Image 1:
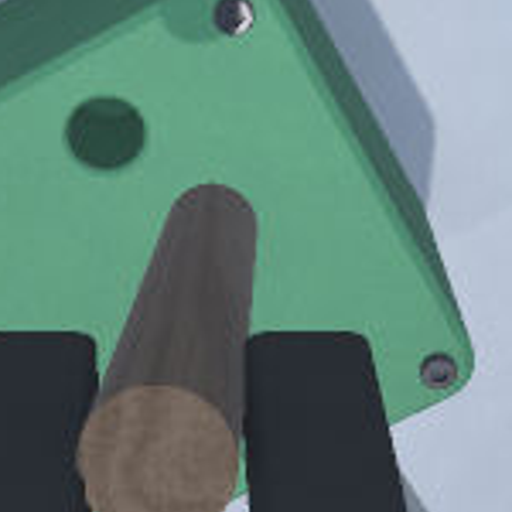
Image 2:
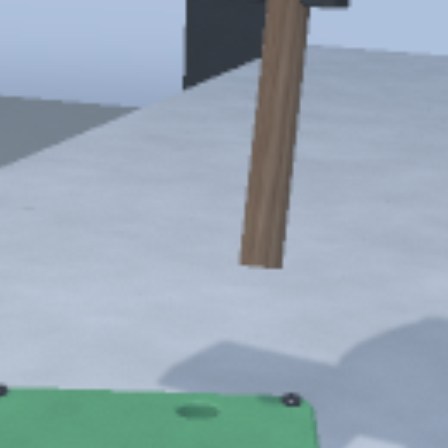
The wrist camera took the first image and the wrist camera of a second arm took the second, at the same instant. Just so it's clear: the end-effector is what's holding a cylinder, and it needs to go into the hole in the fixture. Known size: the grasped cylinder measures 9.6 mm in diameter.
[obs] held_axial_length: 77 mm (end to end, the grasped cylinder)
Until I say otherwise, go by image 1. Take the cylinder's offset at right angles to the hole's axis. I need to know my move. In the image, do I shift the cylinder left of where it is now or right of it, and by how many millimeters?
Left of it, 12.3 mm
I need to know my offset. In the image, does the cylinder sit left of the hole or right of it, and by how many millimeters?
Right of it, 12.3 mm
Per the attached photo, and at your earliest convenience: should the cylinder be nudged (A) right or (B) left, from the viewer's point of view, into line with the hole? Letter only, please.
B
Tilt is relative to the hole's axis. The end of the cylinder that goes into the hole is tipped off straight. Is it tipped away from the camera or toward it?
away
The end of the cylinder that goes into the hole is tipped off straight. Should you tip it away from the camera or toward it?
toward
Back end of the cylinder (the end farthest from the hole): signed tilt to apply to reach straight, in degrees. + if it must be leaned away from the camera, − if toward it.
14.1°
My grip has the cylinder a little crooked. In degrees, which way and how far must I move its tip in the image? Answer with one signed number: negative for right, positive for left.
4.2°
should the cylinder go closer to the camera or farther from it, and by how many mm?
farther from the camera, 3.7 mm
